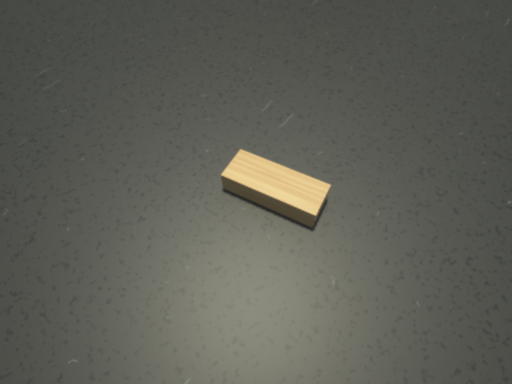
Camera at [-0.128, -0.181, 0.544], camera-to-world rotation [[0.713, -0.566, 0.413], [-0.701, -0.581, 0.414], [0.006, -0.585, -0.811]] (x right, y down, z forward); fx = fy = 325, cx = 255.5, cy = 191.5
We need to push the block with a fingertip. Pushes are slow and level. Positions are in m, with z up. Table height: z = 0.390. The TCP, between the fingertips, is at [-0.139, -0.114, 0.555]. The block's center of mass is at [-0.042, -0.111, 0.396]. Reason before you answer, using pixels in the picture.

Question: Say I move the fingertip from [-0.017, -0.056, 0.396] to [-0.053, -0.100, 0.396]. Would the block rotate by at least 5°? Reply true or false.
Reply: Center of mass: [274, 186]
Path: [240, 119] to [247, 186]
Looking along the push, its line passes 0.015 m right of the center of mass.
Pushing on the right turns it counterclockwise.
Answer: true
